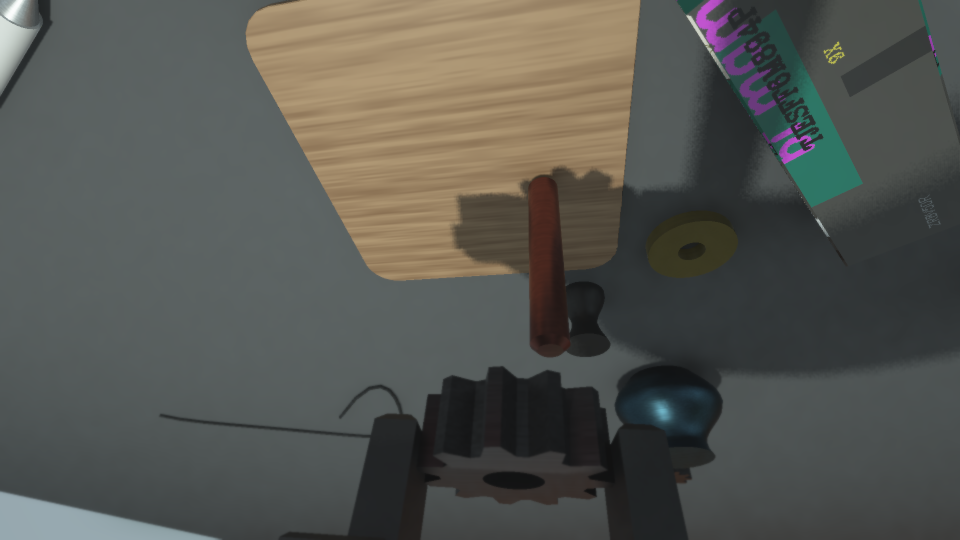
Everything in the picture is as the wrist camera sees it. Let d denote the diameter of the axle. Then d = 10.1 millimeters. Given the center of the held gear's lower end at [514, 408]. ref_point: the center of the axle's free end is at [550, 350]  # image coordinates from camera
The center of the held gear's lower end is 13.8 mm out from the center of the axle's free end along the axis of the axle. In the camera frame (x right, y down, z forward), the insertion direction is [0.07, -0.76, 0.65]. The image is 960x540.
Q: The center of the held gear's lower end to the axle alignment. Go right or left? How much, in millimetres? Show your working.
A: Leading end at [514, 408], axle at [550, 350]
Gap along the axis ≈ 13.8 mm
Pushed straight on, it lands at [515, 356]
Its miss has a component of 35.0 px left
Scale that way ≈ 4.02 px/mm
Offset = 35.0 / 4.02 = 8.7 mm
Answer: right, 8.7 mm
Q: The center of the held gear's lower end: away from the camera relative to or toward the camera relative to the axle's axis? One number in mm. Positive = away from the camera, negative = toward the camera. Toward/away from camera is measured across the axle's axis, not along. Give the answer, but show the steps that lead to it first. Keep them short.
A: Leading end at [514, 408], axle at [550, 350]
Gap along the axis ≈ 13.8 mm
Pushed straight on, it lands at [515, 356]
Its miss has a component of 5.6 px away from the camera
Scale that way ≈ 2.03 px/mm
Offset = 5.6 / 2.03 = 2.8 mm
Answer: 2.8
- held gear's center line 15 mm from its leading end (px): [513, 477]
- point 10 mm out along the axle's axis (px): [551, 388]
